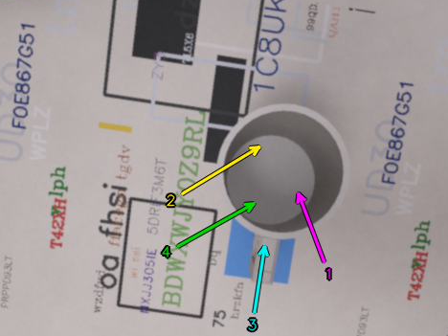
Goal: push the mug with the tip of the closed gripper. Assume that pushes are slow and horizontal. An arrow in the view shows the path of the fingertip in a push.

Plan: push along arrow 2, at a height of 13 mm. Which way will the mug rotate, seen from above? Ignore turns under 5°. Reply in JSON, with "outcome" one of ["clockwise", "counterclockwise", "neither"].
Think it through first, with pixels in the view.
The push goes from [182, 193] to [258, 147].
In the view, it goes mostly right.
The center of mass is at [273, 187].
The push's line passes above the center of mass.
Pushing right, above the center of mass, turns it clockwise.
Answer: {"outcome": "clockwise"}
